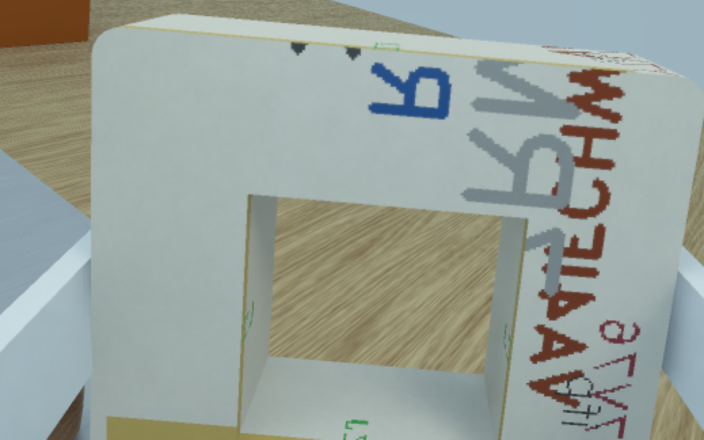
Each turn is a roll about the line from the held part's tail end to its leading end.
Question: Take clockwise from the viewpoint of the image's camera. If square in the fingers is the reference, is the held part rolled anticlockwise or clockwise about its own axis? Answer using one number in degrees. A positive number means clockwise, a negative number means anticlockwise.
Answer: 4

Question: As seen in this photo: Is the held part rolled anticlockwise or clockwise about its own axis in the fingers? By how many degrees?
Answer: 4 deg clockwise

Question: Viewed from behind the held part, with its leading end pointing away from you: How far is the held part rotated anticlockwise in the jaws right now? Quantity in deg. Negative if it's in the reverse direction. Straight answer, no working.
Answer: -4
